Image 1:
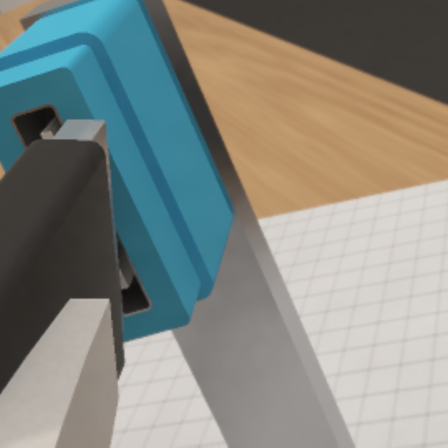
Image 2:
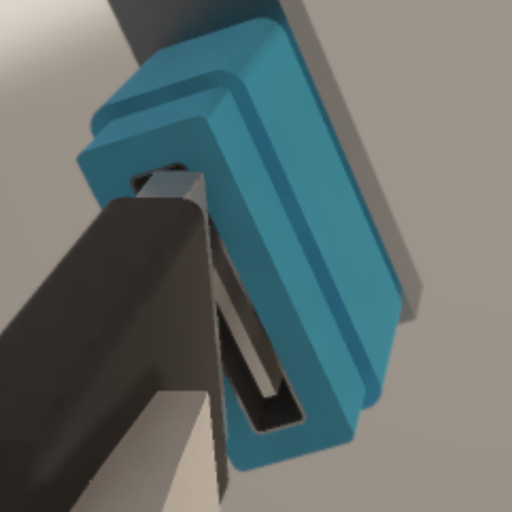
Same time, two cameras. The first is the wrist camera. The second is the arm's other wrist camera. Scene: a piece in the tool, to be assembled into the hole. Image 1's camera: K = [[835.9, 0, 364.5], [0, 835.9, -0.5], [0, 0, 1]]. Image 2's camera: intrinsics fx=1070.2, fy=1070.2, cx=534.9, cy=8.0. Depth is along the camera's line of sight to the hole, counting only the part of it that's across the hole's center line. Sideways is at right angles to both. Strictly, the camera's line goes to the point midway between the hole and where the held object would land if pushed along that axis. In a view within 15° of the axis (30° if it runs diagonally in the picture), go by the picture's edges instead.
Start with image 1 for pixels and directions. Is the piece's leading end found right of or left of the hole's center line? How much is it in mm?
right, 2.5 mm
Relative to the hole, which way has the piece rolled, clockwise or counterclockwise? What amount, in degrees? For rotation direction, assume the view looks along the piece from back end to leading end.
clockwise, 19.3°
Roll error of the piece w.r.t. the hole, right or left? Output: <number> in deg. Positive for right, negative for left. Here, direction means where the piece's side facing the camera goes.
19.3
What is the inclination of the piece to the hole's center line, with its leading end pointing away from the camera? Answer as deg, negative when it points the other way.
0.0
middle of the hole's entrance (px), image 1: (84, 216)
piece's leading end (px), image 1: (97, 227)
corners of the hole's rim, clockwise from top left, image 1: (12, 117), (51, 105), (151, 306), (114, 317)
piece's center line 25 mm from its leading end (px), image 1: (29, 349)
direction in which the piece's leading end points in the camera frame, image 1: [0.01, -0.31, 0.95]
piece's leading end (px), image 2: (193, 308)
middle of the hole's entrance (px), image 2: (221, 304)
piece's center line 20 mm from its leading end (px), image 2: (127, 428)
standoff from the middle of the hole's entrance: 2.0 mm
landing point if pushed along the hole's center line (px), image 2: (199, 299)
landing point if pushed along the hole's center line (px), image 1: (101, 220)
